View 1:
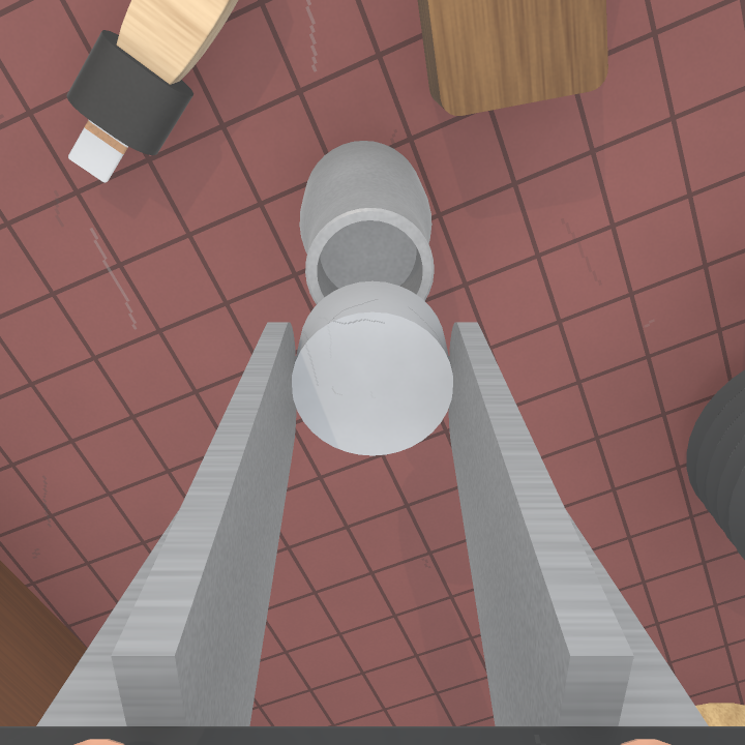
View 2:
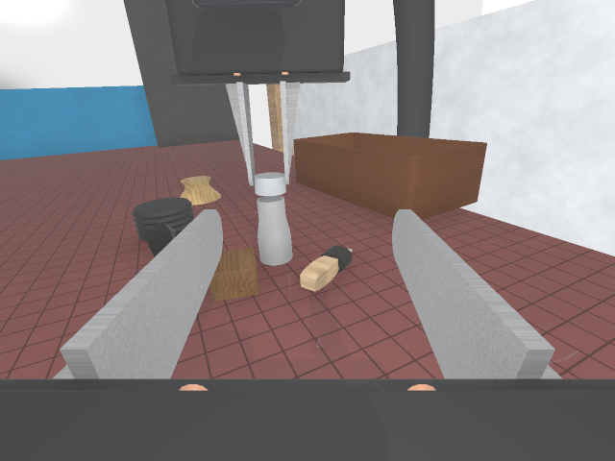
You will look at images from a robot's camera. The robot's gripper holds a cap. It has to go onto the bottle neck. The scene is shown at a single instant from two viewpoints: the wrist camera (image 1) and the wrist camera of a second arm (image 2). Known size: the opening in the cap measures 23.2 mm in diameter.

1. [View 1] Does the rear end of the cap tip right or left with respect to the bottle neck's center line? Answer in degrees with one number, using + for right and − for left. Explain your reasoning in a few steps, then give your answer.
Leading end at [372, 349]
10 mm back along its center line: [372, 374]
If it were straight, that would be at [374, 374]
The difference has a component of 1.8 px left
At about 5.91 px/mm, that's 1.8 / 5.91 = 0.3 mm
Its rear end leans asin(0.3 / 10) = 2° that way, so its leading end points right
Answer: -2

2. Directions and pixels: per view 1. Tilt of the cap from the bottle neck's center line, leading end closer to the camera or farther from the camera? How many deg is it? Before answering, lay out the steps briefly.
Leading end at [372, 349]
10 mm back along its center line: [372, 374]
If it were straight, that would be at [374, 374]
The difference has a component of 0.5 px farther from the camera
At about 5.31 px/mm, that's 0.5 / 5.31 = 0.1 mm
Its rear end leans asin(0.1 / 10) = 1° that way, so its leading end points closer to the camera
Answer: 1° closer

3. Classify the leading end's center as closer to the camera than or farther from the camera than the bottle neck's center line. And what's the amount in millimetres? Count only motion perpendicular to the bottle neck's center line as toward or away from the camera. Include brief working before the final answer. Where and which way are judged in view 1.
View 1: leading end at [372, 349], bottle neck at [370, 272]
View 2: leading end at [270, 192], bottle neck at [270, 198]
Let g be the gap along the axis, d the offset away from view 1's camera, and s the offset to the right in view 1
s ≈ -0.6 mm
In view 1 it looks 13.8 mm out along the axis: 0.31 g + 0.95 d + 0.01 s = 13.8
In view 2 it looks 5.3 mm out along the axis: 0.96 g + 0.28 d = 5.3
Solving: g = 1.4 mm, d = 14.1 mm
Answer: 14.1 mm farther

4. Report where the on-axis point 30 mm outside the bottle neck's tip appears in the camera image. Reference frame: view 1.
[375, 341]

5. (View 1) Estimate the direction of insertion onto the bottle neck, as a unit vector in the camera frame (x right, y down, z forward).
[-0.03, -0.44, 0.90]

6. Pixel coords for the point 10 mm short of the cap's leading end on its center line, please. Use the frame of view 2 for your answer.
[270, 180]

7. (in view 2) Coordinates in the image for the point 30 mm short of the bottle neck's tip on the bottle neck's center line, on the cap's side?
[266, 161]

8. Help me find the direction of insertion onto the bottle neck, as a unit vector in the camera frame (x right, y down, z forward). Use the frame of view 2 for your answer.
[0.05, 0.92, 0.39]

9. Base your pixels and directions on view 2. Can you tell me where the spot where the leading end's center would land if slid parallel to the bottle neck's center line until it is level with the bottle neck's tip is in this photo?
[271, 193]

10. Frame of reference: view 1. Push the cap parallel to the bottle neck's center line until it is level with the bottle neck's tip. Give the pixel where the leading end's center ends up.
[372, 346]
